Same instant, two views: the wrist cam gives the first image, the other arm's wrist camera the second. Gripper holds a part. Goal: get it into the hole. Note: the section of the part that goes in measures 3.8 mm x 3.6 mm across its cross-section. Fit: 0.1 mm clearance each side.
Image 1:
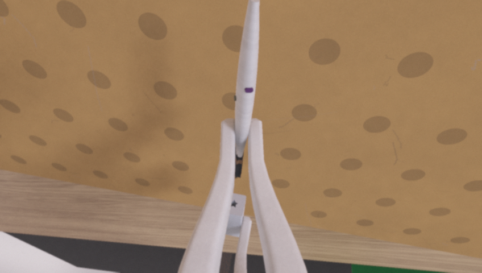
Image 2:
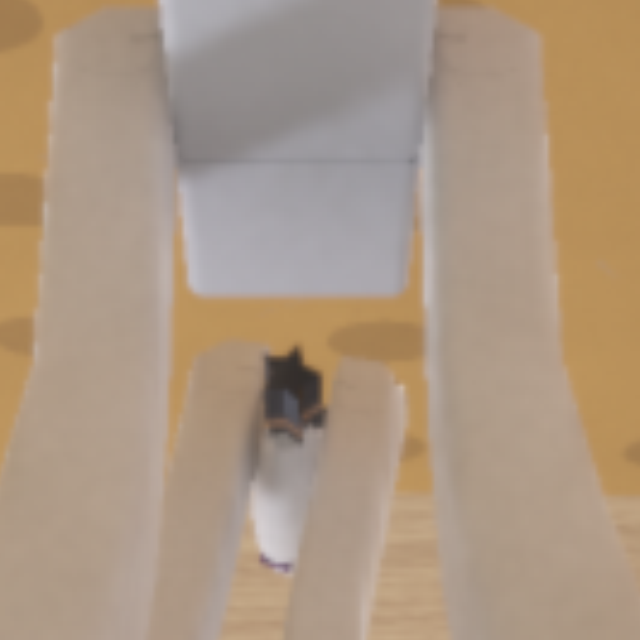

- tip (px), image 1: x=237, y=175
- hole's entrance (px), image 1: x=233, y=203
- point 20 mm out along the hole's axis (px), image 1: x=235, y=184
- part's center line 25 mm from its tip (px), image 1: x=241, y=132
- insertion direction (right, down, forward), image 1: [-0.05, 0.61, 0.79]
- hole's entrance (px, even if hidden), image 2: x=298, y=194
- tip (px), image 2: x=289, y=372
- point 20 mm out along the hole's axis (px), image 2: x=298, y=341
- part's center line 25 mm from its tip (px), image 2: x=293, y=449
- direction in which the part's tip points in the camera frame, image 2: [-0.01, -0.30, -0.95]
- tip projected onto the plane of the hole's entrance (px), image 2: x=287, y=178
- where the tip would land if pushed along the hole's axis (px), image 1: x=235, y=202

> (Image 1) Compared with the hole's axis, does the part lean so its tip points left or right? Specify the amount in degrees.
1° left

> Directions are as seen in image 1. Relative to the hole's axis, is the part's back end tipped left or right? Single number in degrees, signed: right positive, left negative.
+1

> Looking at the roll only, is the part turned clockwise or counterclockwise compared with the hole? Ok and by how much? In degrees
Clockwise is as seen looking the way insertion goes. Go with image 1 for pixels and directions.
19° counterclockwise

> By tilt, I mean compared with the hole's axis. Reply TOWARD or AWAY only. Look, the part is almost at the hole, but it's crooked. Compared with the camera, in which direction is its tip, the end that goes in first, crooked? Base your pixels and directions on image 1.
TOWARD

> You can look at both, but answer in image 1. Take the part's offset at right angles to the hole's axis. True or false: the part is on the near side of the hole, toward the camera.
False

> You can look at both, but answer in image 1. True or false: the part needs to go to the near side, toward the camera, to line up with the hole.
True

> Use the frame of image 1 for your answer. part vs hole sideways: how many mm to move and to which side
1 mm, left
